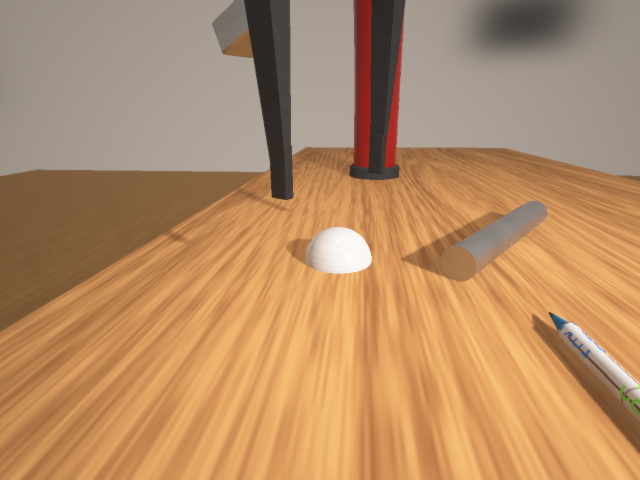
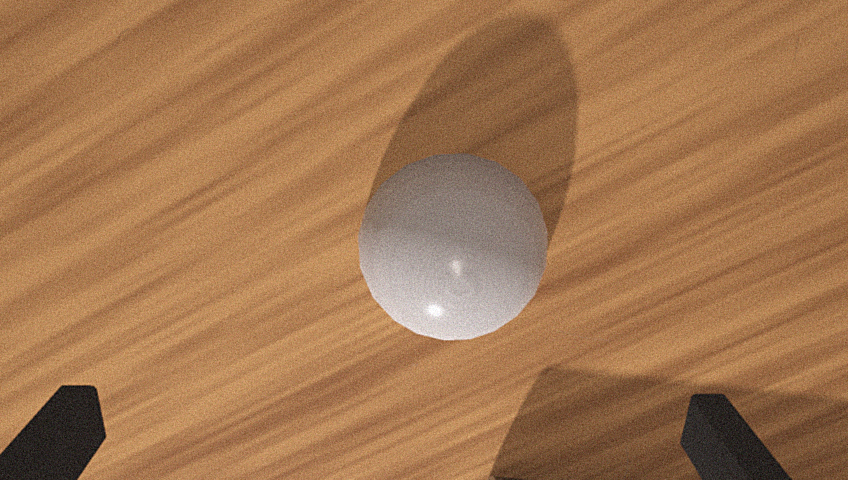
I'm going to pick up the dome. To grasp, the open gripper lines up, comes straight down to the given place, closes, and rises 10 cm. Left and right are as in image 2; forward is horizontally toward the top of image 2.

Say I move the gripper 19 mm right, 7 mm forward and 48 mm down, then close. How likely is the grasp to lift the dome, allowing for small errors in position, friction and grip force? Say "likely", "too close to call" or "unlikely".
too close to call
